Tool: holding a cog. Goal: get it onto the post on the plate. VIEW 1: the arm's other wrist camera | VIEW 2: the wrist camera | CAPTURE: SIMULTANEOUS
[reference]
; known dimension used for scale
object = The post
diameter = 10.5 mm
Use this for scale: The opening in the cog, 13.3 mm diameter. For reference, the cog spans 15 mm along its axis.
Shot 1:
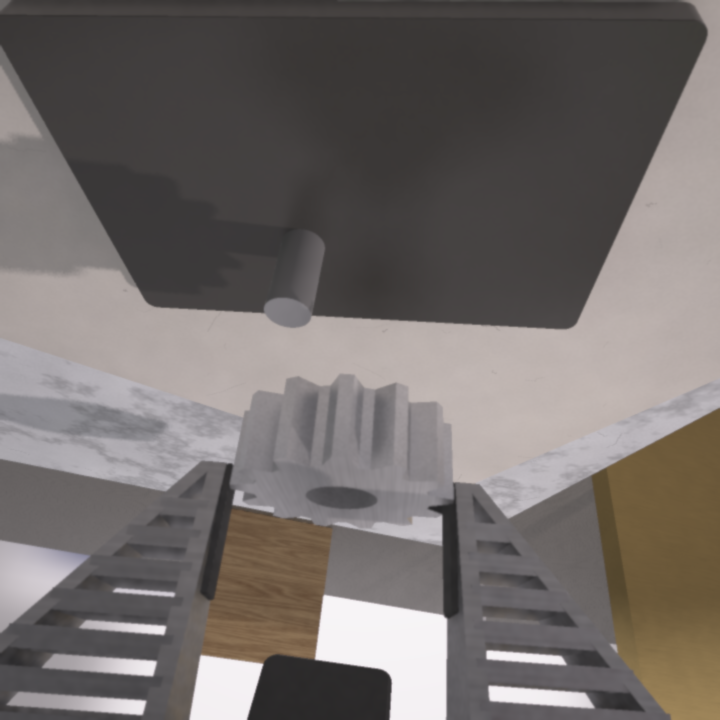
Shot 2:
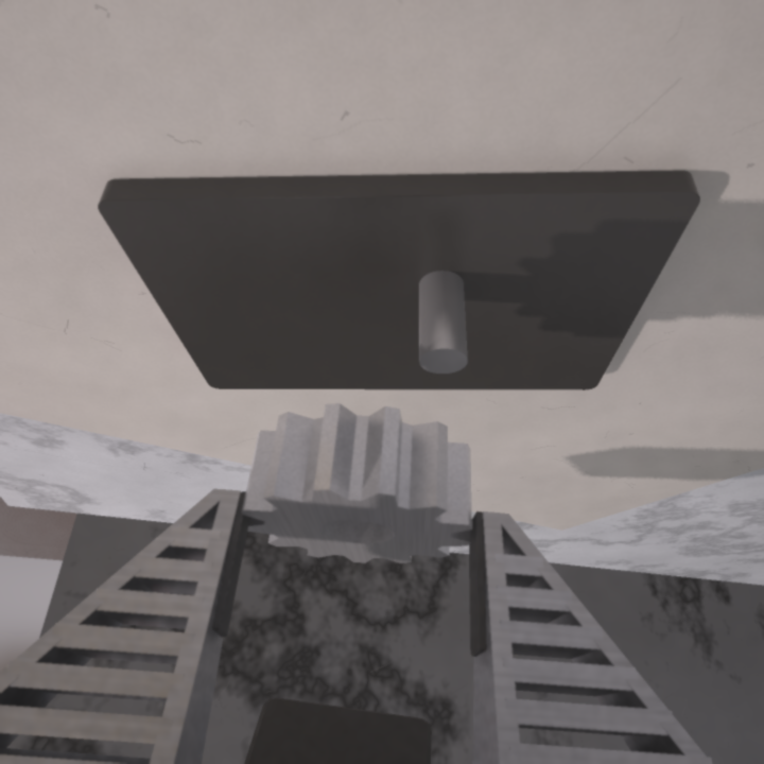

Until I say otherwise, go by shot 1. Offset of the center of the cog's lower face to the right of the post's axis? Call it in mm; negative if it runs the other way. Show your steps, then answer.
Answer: Leading end at (347, 425), post at (287, 313)
Gap along the axis ≈ 23.9 mm
Pushed straight on, it lands at (360, 329)
Its miss has a component of 74.2 px to the right
Scale that way ≈ 4.52 px/mm
Offset = 74.2 / 4.52 = 16.4 mm
So: +16.4
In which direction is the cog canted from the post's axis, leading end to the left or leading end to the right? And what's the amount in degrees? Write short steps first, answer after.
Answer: Leading end at (347, 425)
10 mm back along its center line: (343, 473)
If it were straight, that would be at (341, 472)
The difference has a component of 2.2 px to the right
At about 5.28 px/mm, that's 2.2 / 5.28 = 0.4 mm
Its back end leans asin(0.4 / 10) = 2° that way, so its leading end points to the left
So: left, 2°
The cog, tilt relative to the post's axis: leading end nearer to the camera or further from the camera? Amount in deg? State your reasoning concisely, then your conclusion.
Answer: Leading end at (347, 425)
10 mm back along its center line: (343, 473)
If it were straight, that would be at (341, 472)
The difference has a component of 0.7 px further from the camera
At about 2.06 px/mm, that's 0.7 / 2.06 = 0.3 mm
Its back end leans asin(0.3 / 10) = 2° that way, so its leading end points nearer to the camera
So: nearer, 2°
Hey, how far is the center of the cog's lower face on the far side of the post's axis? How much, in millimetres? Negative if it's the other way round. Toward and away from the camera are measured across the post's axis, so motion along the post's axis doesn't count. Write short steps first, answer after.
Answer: Shot 1: leading end at (347, 425), post at (287, 313)
Shot 2: leading end at (364, 456), post at (443, 361)
Let g be the gap along the axis, d the offset away from shot 1's camera, and s the offset to the right in shot 1
s ≈ 16.4 mm
In shot 1 it looks 18.9 mm out along the axis: 0.8 g + 0.6 d - 0.05 s = 18.9
In shot 2 it looks 17.6 mm out along the axis: 0.85 g - 0.5 d - 0.14 s = 17.6
Solving: g = 24.0 mm, d = 0.9 mm
So: +0.9
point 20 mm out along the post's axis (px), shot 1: (269, 391)
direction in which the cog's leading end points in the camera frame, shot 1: [0.06, -0.84, 0.54]
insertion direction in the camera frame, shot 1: [0.10, -0.81, 0.57]
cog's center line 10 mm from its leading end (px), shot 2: (359, 506)
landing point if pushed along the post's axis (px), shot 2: (369, 350)
